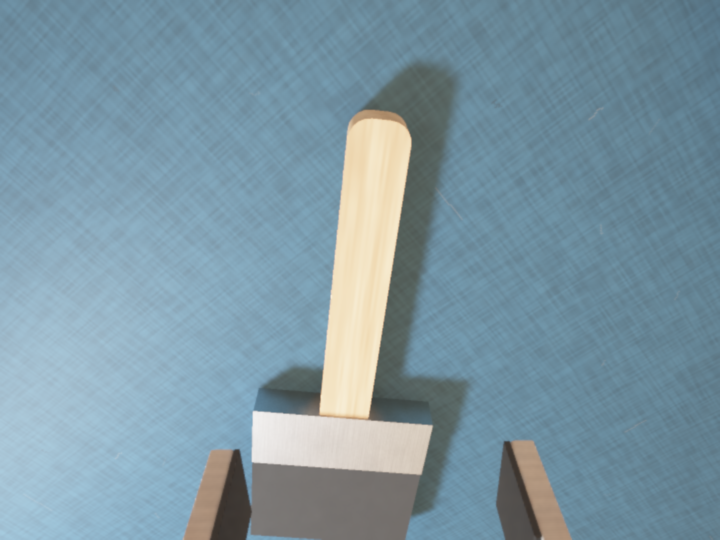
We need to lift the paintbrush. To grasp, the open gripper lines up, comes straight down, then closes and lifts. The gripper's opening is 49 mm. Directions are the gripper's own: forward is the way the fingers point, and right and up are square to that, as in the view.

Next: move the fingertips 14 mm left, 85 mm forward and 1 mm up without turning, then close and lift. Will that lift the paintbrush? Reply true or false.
true

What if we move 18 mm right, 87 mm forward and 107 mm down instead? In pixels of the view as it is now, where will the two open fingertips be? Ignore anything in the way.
(356, 487) and (470, 484)
